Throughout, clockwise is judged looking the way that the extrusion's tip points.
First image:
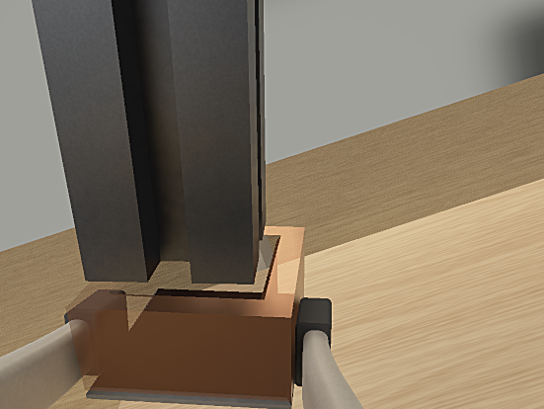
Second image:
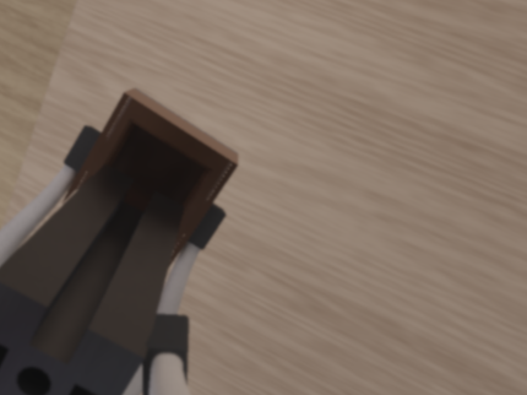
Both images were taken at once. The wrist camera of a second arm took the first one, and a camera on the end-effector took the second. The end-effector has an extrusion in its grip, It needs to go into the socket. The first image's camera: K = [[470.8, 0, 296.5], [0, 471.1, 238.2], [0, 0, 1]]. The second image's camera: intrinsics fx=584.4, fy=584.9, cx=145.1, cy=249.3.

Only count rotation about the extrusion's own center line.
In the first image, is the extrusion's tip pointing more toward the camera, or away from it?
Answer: away

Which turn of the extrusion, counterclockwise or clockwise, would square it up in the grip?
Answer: counterclockwise
